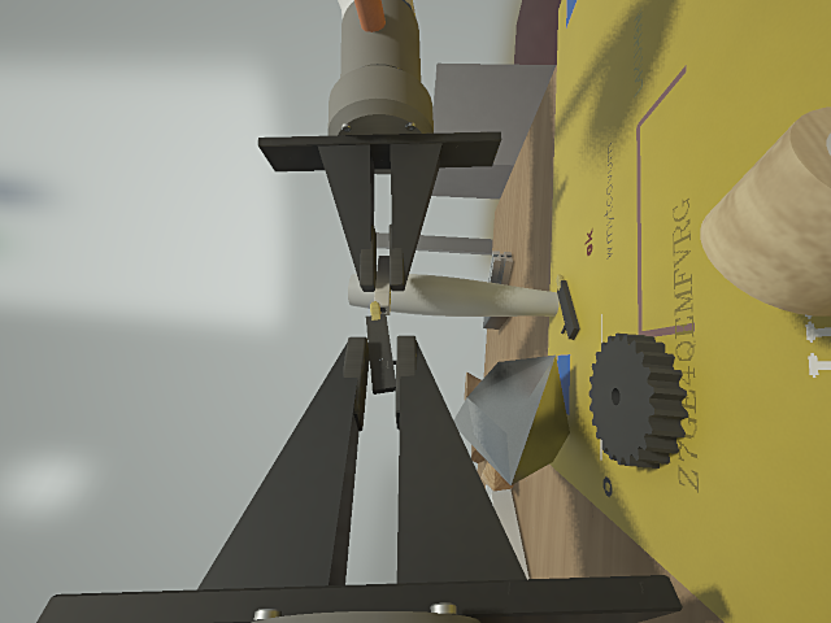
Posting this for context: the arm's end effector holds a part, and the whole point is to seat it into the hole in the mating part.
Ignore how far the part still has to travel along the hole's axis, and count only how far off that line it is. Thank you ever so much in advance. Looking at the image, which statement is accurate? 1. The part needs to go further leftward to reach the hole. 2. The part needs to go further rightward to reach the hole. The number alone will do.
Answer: 2

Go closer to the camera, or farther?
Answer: Farther.

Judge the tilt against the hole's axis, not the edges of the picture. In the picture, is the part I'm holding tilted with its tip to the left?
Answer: Yes

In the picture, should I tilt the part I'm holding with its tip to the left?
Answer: No

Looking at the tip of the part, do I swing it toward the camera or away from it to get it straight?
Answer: Away

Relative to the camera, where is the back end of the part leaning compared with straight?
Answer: Away from the camera

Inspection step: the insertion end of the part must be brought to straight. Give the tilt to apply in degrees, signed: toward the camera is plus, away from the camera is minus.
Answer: -2.2°
